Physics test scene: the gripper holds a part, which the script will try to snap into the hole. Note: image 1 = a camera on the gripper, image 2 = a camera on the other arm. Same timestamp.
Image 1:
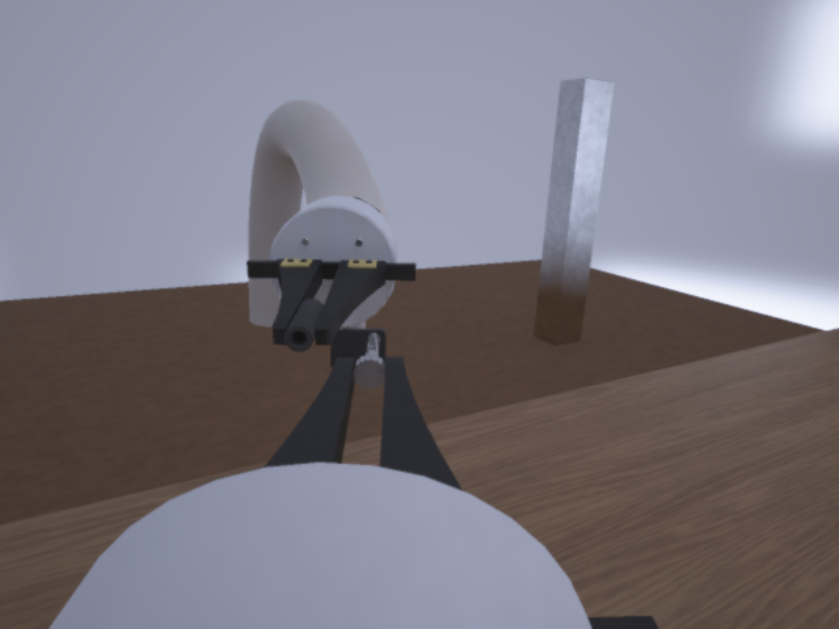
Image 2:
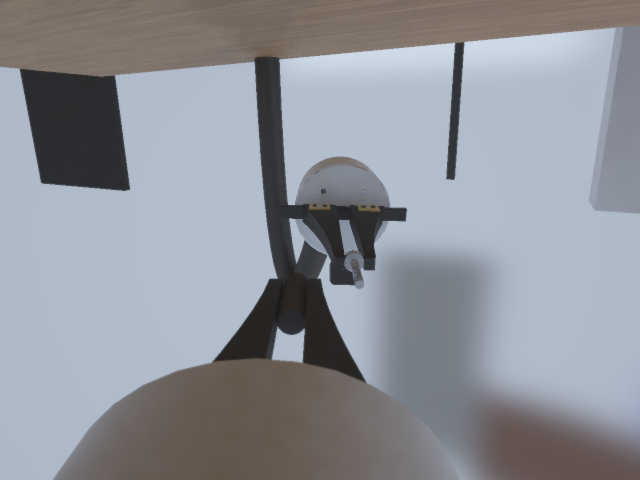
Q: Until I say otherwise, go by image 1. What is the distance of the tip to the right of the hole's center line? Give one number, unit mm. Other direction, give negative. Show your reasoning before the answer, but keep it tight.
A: Tip at (374, 338), hole at (298, 339)
Gap along the axis ≈ 0.2 mm
Pushed straight in, it lands at (374, 338)
Its miss has a component of 72.2 px to the right
Scale that way ≈ 2.36 px/mm
Offset = 72.2 / 2.36 = 30.6 mm
=> 30.6
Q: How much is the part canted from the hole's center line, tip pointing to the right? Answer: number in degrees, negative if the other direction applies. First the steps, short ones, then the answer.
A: Tip at (374, 338)
30 mm back along its center line: (370, 366)
If it were straight, that would be at (370, 367)
The difference has a component of 0.3 px to the left
At about 2.67 px/mm, that's 0.3 / 2.67 = 0.1 mm
Its tail end leans asin(0.1 / 30) = 0° that way
=> 0
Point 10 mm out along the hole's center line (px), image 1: (294, 348)
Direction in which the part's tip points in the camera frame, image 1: [-0.03, -0.29, 0.96]
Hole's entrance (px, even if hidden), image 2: (296, 283)
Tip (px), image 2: (359, 284)
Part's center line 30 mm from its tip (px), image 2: (354, 263)
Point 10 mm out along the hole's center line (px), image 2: (297, 275)
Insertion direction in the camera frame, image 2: [0.00, 0.29, -0.96]
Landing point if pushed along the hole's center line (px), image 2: (359, 284)
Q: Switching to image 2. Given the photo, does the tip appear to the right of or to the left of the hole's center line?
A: Right
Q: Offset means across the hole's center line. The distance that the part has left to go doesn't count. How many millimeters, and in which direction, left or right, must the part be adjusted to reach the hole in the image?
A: 32.0 mm, left
